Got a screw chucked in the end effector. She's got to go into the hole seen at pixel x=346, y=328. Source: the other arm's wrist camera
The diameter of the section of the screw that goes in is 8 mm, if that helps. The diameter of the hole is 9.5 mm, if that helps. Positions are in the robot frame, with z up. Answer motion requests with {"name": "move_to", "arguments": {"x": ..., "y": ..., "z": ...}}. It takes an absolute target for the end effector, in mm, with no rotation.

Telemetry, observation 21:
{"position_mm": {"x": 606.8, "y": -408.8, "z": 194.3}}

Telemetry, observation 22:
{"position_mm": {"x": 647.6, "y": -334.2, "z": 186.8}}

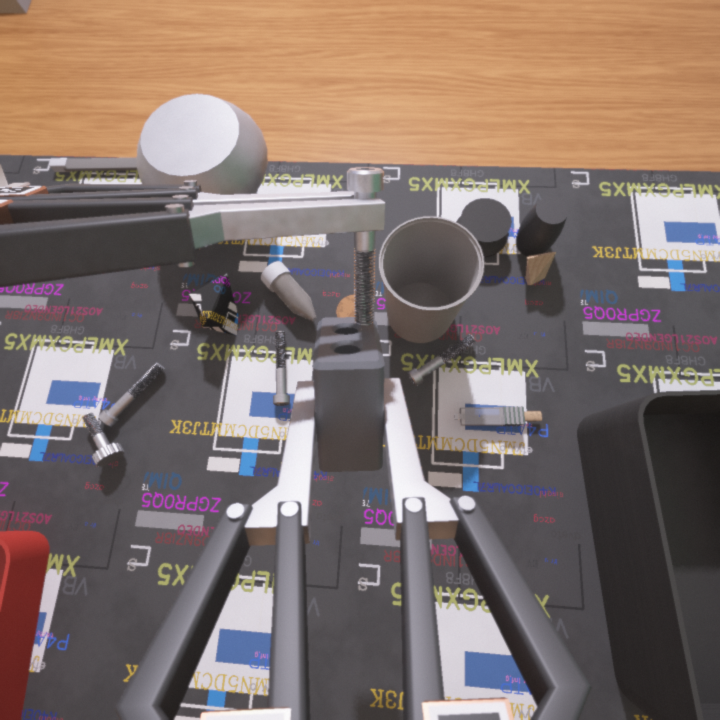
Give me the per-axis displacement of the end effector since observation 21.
{"x": 40.8, "y": 74.6, "z": -7.5}
